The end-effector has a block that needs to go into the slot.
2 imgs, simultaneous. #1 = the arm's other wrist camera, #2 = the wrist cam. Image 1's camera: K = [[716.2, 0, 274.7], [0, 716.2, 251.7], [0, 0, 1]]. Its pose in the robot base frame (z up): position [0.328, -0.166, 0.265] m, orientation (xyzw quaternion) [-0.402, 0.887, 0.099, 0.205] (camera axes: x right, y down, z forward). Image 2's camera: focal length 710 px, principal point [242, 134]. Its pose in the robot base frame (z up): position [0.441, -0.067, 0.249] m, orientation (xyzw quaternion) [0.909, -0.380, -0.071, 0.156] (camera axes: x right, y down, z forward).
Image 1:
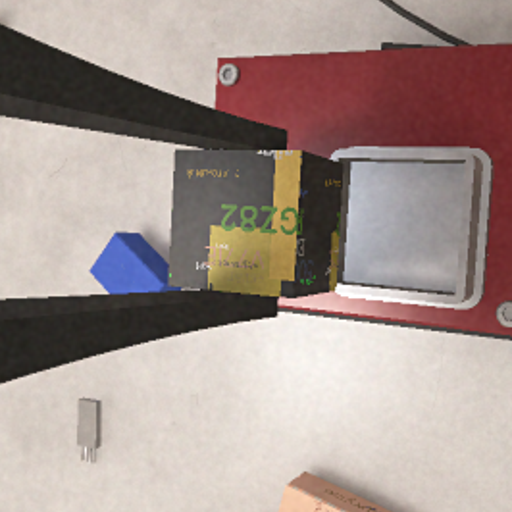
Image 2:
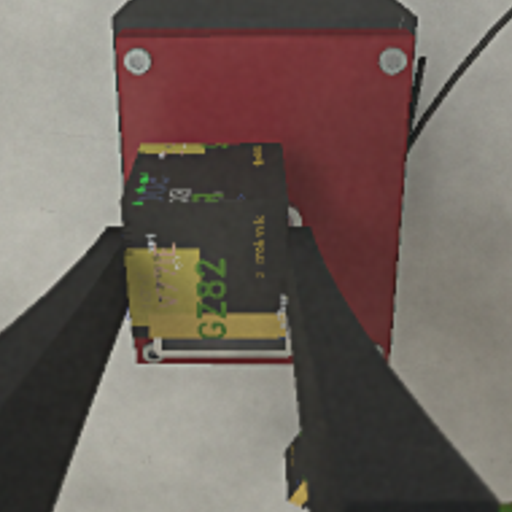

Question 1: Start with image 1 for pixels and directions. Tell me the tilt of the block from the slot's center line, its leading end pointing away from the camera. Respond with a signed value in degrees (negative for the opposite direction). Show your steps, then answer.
Leading end at [281, 224]
20 mm back along its center line: [246, 222]
If it were straight, that would be at [243, 222]
The difference has a component of 2.8 px nearer to the camera
At about 3.84 px/mm, that's 2.8 / 3.84 = 0.7 mm
Its tail end leans asin(0.7 / 20) = 2° that way, so its leading end points further from the camera
Answer: 2
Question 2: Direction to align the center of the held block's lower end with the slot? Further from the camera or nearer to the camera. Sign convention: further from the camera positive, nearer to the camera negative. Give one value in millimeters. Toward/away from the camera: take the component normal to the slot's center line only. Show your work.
Image 1: leading end at [281, 224], slot at [394, 224]
Image 2: leading end at [213, 206], slot at [222, 297]
Let g be the gap along the axis, d the offset away from image 1's camera, and s the offset downward in image 1
s ≈ 1.8 mm
In image 1 it looks 28.2 mm out along the axis: 0.29 g + 0.96 d - 0.02 s = 28.2
In image 2 it looks -20.1 mm out along the axis: 0.54 g - 0.84 d + 0.06 s = -20.1
Solving: g = 5.7 mm, d = 27.7 mm
Answer: -27.7
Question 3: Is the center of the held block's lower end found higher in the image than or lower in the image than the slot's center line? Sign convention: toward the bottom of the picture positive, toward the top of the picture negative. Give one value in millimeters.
1.8
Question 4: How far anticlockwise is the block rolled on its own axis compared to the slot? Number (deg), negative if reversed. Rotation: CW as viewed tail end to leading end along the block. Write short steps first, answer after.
Across its leading end, its midline runs from [278, 285] to [285, 162]
Matched to the slot, that would run from [277, 285] to [285, 162]
So it's rolled about 0°
Answer: 0
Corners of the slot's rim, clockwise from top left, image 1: [337, 157], [465, 160], [455, 295], [329, 283]
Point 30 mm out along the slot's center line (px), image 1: [351, 220]
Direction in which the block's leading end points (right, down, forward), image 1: [0.41, -0.01, 0.91]
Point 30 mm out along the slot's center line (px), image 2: [217, 376]
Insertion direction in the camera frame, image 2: [0.01, -0.34, 0.94]
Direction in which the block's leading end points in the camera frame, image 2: [0.01, -0.37, 0.93]
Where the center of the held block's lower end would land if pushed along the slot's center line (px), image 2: [214, 196]
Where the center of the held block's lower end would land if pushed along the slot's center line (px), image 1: [291, 224]
